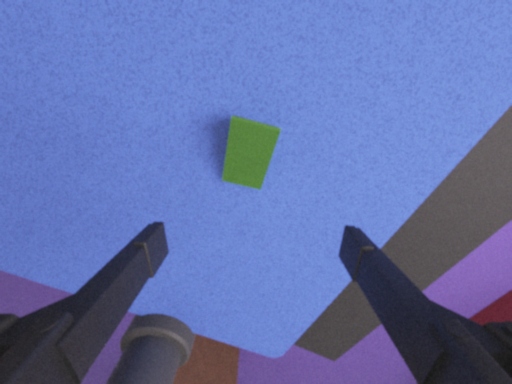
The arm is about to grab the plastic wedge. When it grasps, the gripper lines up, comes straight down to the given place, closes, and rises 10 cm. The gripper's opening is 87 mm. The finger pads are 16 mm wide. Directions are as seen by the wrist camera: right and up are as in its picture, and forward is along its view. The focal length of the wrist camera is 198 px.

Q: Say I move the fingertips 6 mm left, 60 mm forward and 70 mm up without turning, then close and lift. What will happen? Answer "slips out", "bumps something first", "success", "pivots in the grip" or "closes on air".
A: success

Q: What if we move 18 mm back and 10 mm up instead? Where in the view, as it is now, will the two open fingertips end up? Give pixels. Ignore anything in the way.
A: (146, 222) and (359, 226)

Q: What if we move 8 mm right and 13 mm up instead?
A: (182, 212) and (356, 215)

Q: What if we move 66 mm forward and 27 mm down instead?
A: (202, 251) and (306, 253)

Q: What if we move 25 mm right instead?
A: (216, 237) and (389, 240)
